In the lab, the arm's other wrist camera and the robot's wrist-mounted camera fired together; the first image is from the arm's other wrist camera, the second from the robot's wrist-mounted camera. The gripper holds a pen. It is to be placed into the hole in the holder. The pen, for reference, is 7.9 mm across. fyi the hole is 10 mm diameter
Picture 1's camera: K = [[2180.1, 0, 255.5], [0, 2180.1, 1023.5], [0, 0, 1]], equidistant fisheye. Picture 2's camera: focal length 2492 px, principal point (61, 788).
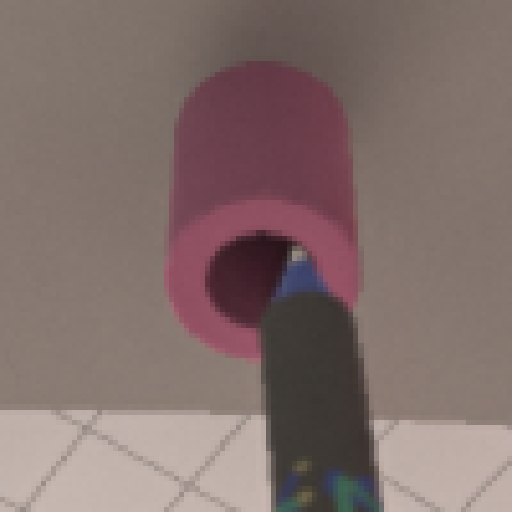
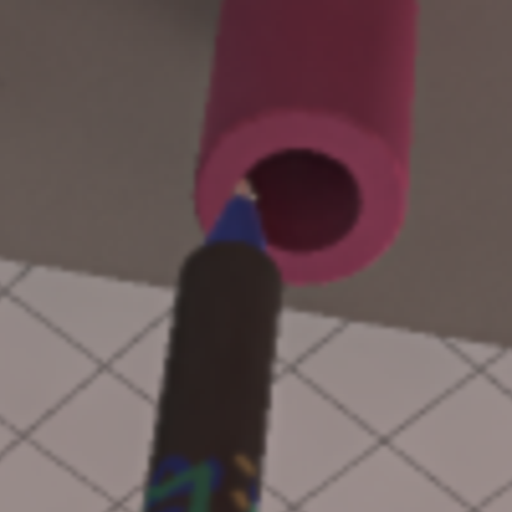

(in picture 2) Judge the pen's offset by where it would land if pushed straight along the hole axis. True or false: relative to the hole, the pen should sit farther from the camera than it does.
True
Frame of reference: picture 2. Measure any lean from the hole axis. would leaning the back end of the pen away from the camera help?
yes
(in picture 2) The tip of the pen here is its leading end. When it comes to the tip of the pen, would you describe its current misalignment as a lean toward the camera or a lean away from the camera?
Away
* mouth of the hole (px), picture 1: (263, 281)
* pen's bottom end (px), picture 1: (298, 251)
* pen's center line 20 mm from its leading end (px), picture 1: (312, 374)
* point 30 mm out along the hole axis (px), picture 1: (263, 475)
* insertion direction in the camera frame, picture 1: [0.00, -0.76, 0.65]
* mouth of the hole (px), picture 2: (299, 201)
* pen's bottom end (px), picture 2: (243, 184)
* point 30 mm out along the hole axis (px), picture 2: (273, 448)
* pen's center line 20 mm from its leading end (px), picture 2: (223, 337)
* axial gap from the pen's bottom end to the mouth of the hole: 3.0 mm
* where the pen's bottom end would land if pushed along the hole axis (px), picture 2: (246, 161)
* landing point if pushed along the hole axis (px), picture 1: (298, 234)
